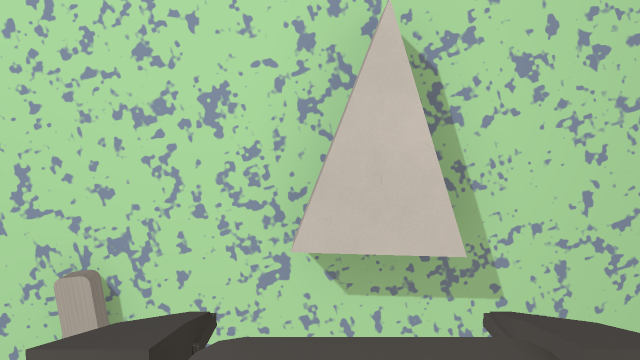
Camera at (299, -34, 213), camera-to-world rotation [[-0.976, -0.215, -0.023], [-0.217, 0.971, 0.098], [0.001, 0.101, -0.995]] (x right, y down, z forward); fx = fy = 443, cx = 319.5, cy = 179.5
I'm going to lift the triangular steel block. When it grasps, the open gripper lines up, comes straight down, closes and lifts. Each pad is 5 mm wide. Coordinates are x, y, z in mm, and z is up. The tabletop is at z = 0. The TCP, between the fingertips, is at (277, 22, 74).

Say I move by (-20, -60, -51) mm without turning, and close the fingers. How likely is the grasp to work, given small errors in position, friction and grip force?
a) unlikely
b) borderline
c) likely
b
